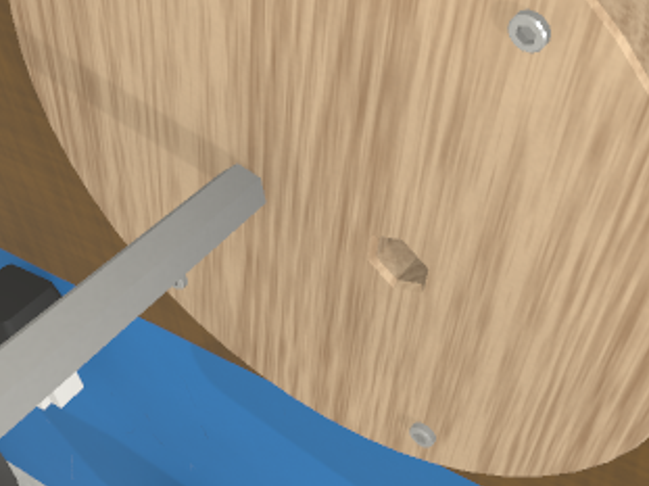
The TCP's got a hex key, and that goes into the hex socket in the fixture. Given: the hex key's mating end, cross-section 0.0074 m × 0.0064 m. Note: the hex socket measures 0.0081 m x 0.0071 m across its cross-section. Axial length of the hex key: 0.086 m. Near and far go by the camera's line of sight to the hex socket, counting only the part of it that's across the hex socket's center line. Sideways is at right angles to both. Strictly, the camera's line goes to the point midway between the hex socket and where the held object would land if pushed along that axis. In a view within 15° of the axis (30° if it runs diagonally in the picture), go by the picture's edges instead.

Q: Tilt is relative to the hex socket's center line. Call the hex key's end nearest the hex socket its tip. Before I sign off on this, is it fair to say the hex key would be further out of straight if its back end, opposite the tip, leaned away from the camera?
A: No
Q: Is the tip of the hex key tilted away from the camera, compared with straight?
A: Yes
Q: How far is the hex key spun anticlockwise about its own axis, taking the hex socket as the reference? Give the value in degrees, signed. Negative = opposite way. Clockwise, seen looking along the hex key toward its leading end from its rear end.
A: 22.1
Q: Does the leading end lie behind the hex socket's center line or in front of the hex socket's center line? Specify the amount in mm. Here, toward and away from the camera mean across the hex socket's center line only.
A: behind, 11 mm
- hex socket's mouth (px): (397, 264)
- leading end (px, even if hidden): (245, 186)
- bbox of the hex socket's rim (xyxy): [373, 241, 422, 287]
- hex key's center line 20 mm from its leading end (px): (142, 271)
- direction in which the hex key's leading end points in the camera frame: [0.35, -0.42, 0.84]
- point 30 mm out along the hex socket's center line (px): (235, 450)
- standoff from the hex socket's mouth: 1 mm
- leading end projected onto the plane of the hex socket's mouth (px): (249, 182)
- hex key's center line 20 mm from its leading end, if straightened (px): (130, 285)
